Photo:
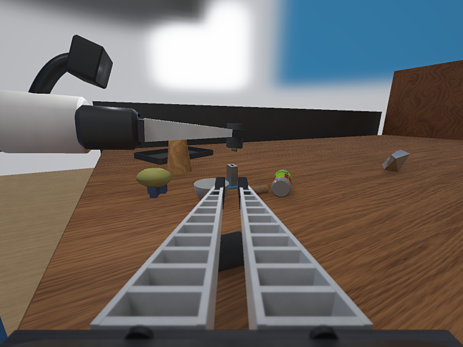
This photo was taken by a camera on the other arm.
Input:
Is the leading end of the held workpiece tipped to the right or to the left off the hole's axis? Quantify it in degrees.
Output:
1° left

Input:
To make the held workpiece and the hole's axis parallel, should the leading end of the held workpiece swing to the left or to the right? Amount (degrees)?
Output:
1° right

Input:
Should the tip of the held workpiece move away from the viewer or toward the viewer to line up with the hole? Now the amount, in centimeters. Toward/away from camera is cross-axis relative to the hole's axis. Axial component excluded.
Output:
Unclear from this view: somewhere between 0.90 cm toward and 1.80 cm away. A closer look or another angle would help.

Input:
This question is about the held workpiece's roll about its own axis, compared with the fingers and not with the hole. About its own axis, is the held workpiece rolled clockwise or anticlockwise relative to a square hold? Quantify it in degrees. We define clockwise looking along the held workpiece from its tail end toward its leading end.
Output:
Unclear from this view: probably between 30° clockwise and 36° anticlockwise. I'd look again from closer, or from another side.

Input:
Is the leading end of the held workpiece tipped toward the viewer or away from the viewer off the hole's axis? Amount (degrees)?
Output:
Unclear from this view: somewhere between 25° toward and 10° away. A closer look or another angle would help.

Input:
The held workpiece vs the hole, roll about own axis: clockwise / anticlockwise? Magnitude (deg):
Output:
Hard to tell from this view: probably between 6° clockwise and 60° anticlockwise. I'd look again from closer, or from another side.

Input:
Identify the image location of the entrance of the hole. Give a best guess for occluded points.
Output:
(232, 165)

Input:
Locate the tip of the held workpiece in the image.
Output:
(234, 151)

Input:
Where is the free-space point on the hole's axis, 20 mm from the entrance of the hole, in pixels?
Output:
(232, 151)

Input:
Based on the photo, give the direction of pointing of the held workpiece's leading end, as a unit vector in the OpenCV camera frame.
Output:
[-0.03, 0.97, 0.25]

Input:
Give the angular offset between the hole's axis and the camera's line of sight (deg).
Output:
77

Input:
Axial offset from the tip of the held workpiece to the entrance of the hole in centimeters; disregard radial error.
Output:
2.05 cm

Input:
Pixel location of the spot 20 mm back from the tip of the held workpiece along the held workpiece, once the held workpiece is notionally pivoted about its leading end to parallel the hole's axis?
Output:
(234, 136)

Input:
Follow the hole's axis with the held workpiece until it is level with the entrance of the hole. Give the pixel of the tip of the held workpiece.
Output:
(234, 165)
